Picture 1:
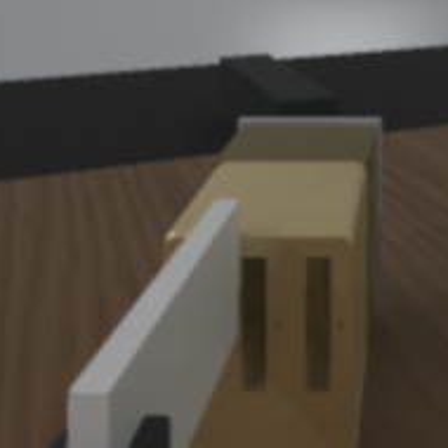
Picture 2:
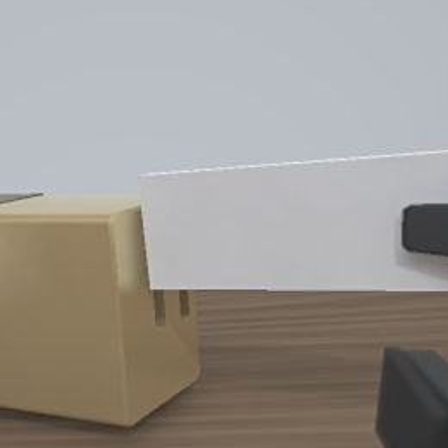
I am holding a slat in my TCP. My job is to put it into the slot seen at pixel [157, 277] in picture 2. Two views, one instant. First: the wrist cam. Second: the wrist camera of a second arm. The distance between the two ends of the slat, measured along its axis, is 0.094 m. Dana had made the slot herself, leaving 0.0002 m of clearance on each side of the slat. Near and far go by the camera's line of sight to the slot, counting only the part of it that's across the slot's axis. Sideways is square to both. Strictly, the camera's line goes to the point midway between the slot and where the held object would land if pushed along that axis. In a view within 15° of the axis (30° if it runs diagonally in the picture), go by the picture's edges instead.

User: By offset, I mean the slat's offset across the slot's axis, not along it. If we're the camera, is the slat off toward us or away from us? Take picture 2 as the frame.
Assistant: toward us
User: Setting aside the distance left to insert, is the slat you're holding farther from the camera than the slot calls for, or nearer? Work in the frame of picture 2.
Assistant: Nearer
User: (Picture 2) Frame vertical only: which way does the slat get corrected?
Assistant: Toward the bottom
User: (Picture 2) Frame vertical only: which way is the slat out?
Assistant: Toward the top
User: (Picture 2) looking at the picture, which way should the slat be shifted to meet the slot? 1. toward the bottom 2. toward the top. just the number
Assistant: 1
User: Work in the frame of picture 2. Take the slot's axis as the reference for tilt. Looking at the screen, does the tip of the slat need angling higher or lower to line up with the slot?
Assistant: Higher
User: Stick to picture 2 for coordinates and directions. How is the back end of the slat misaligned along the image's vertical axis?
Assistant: Tilted up
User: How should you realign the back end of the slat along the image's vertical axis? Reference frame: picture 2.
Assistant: Tilt it down
